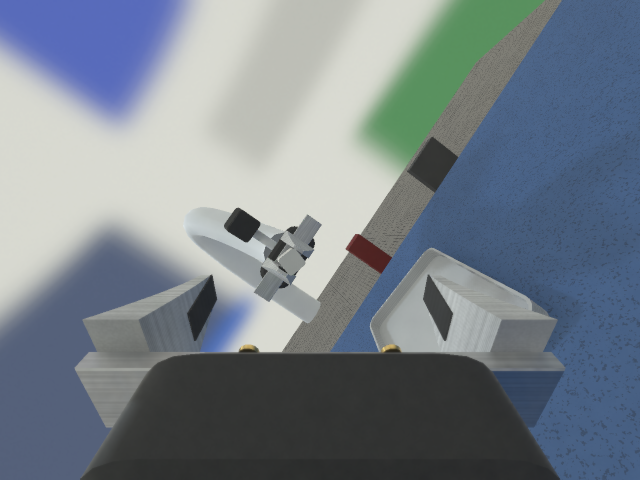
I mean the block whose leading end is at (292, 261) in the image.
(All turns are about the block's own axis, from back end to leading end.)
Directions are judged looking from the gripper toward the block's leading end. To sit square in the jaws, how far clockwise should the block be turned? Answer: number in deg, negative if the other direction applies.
+17
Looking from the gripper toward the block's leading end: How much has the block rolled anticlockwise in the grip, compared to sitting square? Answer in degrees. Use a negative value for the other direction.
+17
